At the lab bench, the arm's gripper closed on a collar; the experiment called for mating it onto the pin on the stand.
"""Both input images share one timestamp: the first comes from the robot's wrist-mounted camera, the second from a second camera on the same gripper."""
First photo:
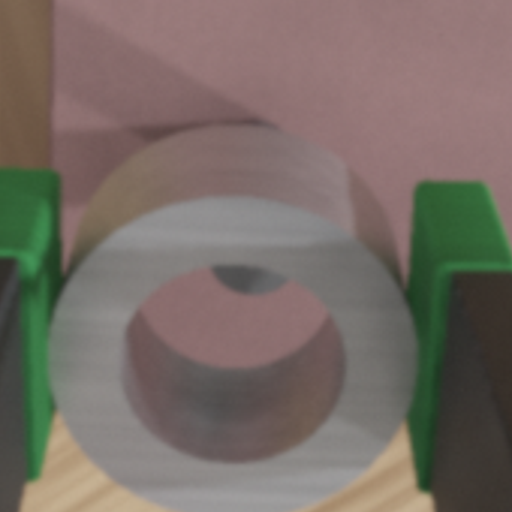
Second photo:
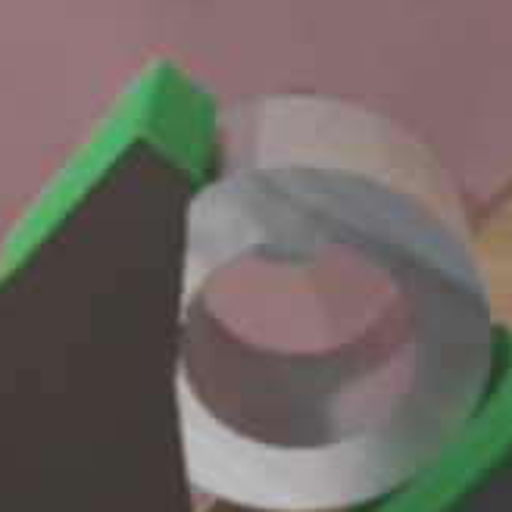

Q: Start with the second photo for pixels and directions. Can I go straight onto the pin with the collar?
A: Yes. It's lined up and straight, so guide it straight on.
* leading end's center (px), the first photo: (234, 278)
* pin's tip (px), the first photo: (253, 253)
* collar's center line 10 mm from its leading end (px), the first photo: (233, 329)
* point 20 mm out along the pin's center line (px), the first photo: (253, 354)
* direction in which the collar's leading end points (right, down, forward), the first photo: [0.01, -0.28, 0.96]
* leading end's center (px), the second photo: (298, 258)
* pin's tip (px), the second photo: (285, 220)
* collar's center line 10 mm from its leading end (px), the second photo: (298, 309)
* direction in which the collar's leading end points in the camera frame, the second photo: [0.01, -0.28, 0.96]
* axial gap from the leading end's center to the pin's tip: 5.8 mm
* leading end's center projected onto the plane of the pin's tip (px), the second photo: (299, 232)
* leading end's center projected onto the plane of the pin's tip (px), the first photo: (235, 252)

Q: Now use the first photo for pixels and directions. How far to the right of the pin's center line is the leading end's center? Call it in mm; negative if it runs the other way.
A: -1.7
